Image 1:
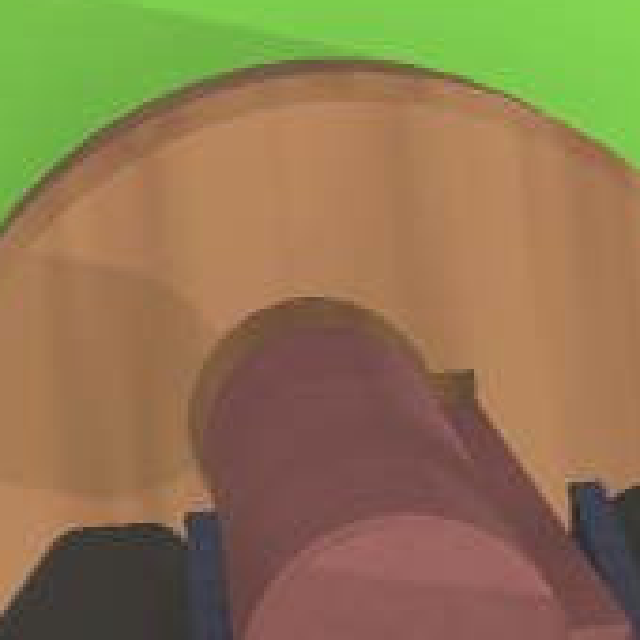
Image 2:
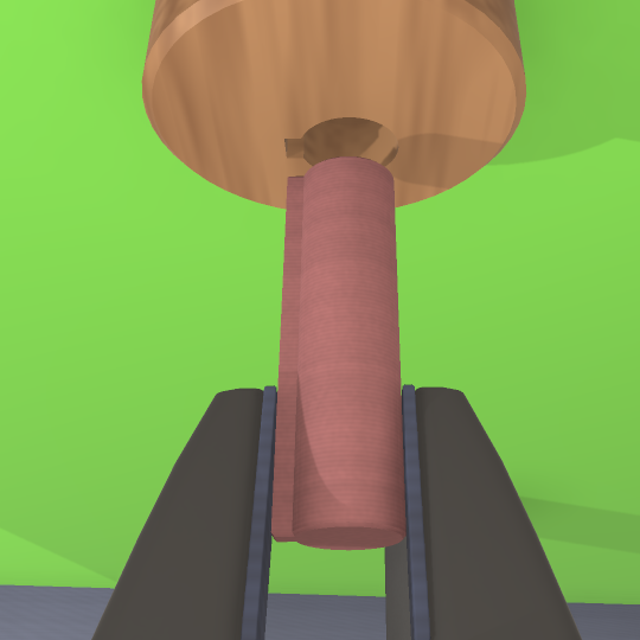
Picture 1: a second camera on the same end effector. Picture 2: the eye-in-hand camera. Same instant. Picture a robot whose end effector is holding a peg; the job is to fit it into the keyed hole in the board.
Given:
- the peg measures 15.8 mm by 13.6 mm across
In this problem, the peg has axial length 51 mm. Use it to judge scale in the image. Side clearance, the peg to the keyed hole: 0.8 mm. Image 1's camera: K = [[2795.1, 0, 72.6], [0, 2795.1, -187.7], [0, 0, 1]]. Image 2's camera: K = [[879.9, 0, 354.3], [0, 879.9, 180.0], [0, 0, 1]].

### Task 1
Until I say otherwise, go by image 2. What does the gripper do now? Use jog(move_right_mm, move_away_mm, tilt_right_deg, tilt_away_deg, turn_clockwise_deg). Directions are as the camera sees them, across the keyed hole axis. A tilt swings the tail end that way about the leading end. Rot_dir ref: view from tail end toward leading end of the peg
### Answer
jog(0.1, 0.0, 0, 0, 0)
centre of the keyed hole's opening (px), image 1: (314, 425)
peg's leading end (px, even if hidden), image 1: (323, 444)
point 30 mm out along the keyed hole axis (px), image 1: (355, 540)
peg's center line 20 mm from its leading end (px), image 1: (350, 519)
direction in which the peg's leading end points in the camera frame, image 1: [0.02, 0.03, 1.00]
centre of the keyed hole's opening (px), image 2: (349, 147)
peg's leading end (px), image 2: (348, 180)
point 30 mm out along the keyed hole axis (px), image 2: (349, 328)
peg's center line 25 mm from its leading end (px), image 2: (348, 336)
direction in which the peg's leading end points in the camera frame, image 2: [0.00, -0.83, 0.56]
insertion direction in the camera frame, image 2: [0.00, -0.83, 0.56]
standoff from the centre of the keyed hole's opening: 6 mm
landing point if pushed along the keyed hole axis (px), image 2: (348, 148)
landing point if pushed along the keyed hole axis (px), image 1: (316, 424)
